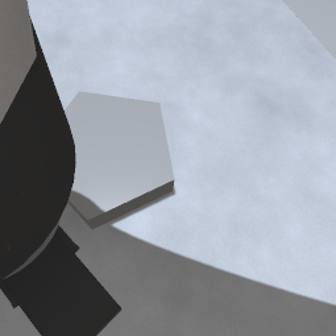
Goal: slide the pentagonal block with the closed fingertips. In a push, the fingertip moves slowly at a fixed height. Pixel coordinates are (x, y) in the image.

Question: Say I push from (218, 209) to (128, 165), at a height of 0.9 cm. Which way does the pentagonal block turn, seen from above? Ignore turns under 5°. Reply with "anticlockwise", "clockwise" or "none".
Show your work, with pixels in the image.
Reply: In the image, it goes mostly left.
The center of mass is at (107, 153).
The push's line passes through the center of mass.
Pushing left, through the center of mass, slides it with almost no turn.
Answer: none
